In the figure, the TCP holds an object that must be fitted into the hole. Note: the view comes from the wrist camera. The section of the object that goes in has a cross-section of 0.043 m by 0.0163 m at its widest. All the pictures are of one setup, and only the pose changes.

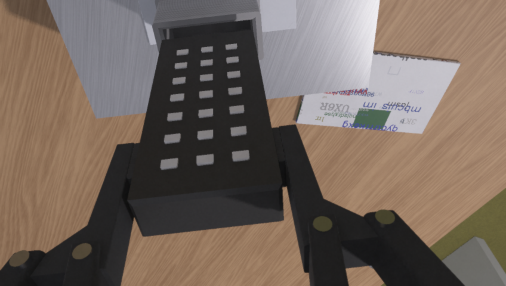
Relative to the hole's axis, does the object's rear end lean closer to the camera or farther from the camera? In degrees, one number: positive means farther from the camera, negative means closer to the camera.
0

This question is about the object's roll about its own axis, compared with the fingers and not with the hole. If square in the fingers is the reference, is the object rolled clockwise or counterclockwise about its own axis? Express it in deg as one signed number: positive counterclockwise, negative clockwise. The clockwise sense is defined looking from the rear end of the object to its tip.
0

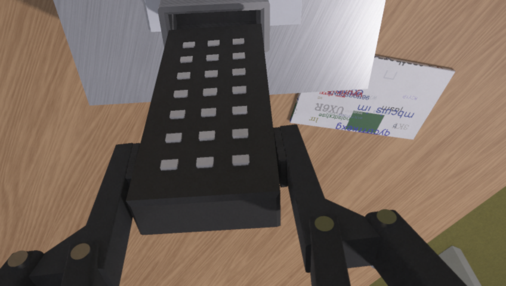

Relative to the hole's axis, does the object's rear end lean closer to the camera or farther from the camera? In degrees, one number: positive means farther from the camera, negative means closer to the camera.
3

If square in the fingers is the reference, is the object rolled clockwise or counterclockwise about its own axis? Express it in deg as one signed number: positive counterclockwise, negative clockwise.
-1

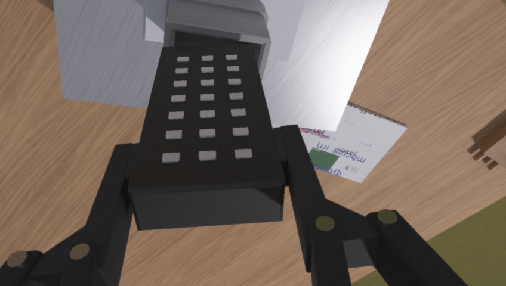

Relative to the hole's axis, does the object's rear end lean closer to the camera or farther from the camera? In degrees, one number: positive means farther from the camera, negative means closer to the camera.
-3

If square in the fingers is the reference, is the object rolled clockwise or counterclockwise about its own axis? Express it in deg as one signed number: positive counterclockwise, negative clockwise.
-5

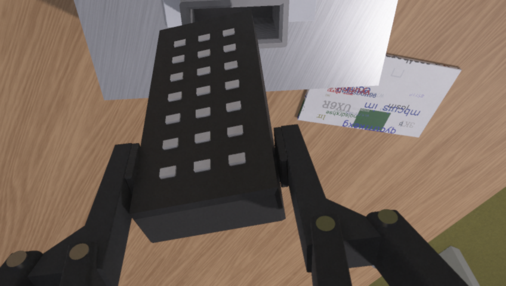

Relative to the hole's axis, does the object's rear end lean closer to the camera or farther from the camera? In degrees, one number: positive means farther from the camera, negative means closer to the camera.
6

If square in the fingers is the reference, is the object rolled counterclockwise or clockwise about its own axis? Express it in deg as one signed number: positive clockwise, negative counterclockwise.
-7

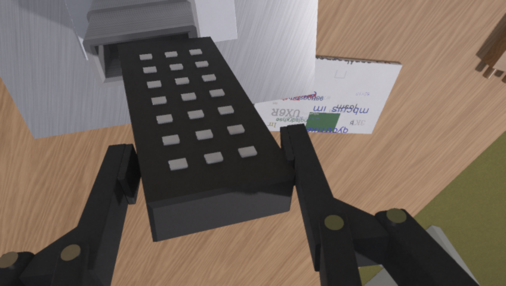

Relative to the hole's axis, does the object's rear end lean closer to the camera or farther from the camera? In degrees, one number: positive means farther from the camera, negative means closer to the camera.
-2

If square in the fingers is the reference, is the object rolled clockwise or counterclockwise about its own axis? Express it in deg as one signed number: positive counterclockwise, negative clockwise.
-8

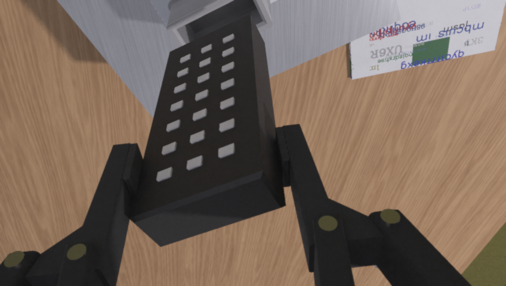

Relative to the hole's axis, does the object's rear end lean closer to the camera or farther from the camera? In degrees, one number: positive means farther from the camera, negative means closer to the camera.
1

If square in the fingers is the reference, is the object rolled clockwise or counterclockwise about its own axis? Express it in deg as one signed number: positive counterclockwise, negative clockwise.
21
